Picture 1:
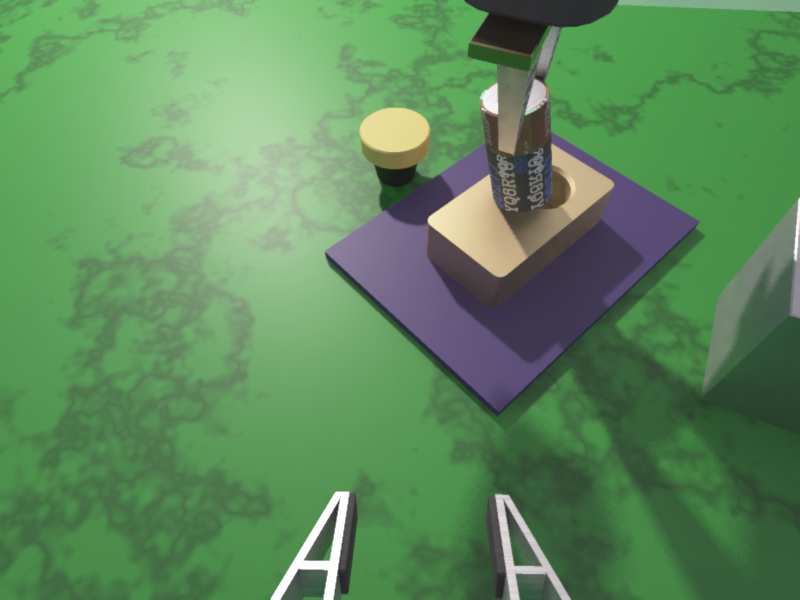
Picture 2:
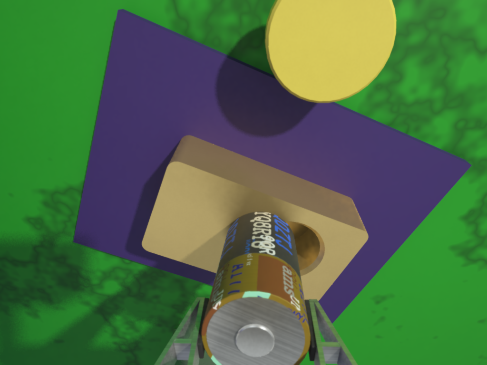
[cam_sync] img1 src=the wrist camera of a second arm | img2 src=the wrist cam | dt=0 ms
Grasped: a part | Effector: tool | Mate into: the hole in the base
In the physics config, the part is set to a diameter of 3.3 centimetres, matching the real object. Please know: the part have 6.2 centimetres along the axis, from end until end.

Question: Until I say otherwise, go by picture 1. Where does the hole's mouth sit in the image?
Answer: (542, 185)
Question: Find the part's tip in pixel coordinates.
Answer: (522, 191)
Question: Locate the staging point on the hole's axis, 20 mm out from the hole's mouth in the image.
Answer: (549, 158)
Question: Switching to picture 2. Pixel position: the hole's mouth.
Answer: (286, 251)
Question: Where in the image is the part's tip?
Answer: (260, 243)
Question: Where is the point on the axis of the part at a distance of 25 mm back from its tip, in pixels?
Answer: (258, 272)
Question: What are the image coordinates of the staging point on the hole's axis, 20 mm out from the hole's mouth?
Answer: (289, 282)
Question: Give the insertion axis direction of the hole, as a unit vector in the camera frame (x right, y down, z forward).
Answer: [0.04, -0.51, 0.86]
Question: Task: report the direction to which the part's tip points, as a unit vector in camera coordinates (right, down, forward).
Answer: [0.07, -0.30, 0.95]
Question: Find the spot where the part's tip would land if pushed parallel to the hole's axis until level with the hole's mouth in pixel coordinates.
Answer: (260, 238)
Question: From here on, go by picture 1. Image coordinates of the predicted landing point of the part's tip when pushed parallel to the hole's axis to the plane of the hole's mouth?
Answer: (521, 196)
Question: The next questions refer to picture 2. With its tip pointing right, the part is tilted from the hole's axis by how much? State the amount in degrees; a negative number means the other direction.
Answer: +1
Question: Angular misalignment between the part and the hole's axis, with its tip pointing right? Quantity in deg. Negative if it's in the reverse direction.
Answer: +1
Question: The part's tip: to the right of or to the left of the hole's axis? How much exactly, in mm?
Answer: 12.6 mm left
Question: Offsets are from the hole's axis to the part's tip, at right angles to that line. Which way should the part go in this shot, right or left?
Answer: It should go right.
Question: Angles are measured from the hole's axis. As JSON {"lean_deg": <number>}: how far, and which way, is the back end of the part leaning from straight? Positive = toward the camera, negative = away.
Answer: {"lean_deg": 13}
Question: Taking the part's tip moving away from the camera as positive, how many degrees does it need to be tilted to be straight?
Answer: -13°
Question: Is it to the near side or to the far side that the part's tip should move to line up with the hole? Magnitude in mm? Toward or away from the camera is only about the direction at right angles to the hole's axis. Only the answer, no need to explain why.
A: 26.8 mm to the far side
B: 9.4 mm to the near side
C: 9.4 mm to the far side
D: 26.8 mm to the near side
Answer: C
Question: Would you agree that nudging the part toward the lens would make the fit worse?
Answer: Yes
